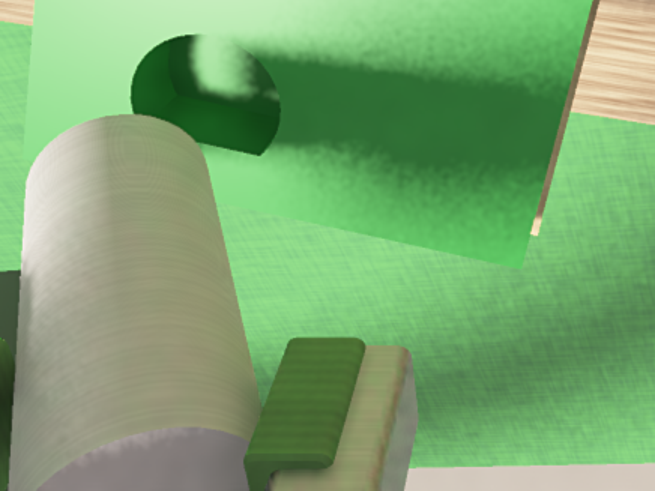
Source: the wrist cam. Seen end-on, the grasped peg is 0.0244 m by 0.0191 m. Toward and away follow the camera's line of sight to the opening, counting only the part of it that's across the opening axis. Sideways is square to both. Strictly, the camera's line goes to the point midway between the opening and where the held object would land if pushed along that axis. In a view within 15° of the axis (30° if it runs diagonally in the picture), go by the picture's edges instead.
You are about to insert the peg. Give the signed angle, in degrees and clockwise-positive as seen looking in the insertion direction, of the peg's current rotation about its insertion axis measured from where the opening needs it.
-14.2°

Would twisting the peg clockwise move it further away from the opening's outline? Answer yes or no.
No

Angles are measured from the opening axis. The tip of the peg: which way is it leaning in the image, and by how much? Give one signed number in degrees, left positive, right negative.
23.4°

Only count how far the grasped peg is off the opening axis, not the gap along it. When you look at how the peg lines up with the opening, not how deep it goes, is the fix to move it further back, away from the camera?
No
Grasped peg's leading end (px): (120, 187)
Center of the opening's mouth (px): (205, 104)
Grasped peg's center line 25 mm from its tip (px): (129, 292)
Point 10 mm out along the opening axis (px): (181, 129)
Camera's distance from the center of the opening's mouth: 17.9 cm
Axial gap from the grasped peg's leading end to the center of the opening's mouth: 22.3 mm
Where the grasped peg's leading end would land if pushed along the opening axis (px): (181, 125)
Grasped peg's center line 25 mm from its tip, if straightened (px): (28, 282)
